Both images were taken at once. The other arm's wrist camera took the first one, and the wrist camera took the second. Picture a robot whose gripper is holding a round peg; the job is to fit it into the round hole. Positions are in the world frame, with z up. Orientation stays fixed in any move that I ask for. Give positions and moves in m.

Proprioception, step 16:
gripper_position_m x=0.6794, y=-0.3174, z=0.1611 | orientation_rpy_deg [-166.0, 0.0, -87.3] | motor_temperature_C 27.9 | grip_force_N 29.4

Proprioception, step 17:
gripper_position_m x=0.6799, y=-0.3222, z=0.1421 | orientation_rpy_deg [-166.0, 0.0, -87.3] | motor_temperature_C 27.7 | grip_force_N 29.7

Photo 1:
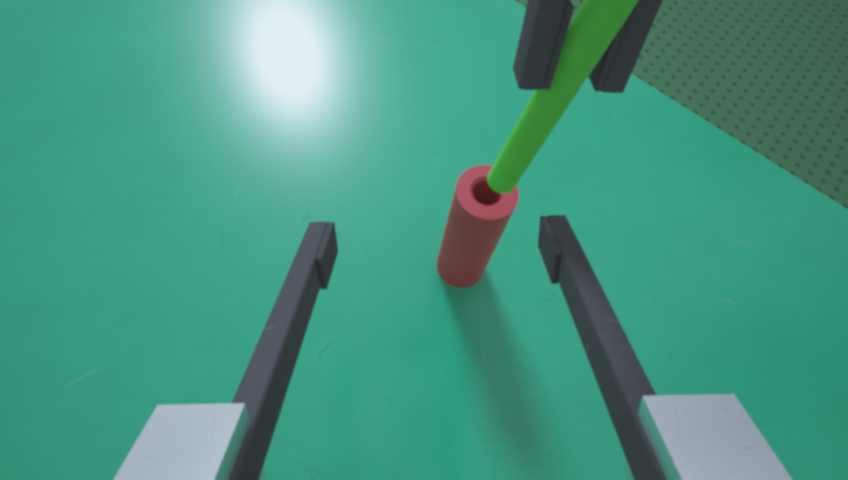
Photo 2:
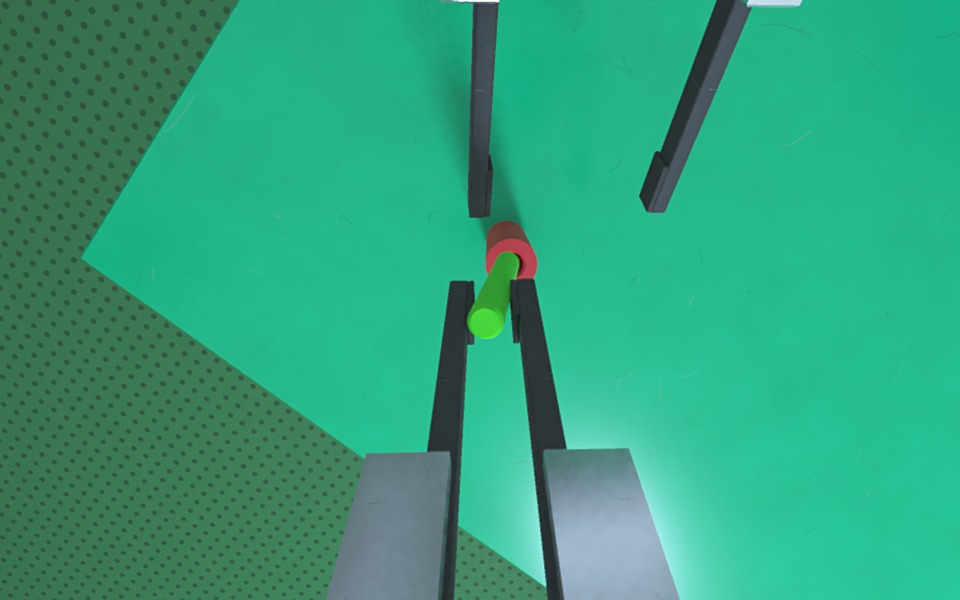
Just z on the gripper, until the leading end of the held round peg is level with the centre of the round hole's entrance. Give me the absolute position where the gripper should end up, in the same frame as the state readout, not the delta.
x=0.6799, y=-0.3222, z=0.1301

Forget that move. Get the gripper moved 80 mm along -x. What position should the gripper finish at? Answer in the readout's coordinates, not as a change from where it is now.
x=0.5999, y=-0.3222, z=0.1421

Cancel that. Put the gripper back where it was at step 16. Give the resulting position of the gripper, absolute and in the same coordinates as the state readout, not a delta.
x=0.6794, y=-0.3174, z=0.1611

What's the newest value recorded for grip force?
29.7 N
